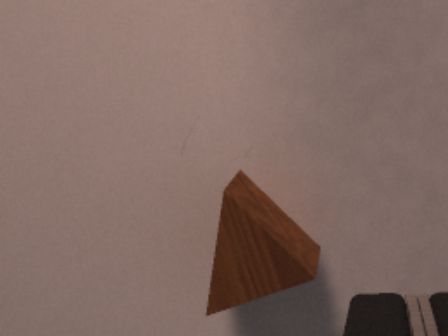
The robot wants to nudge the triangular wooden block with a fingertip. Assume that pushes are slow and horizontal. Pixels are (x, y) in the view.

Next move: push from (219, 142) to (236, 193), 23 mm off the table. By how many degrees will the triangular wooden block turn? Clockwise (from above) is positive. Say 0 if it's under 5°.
0
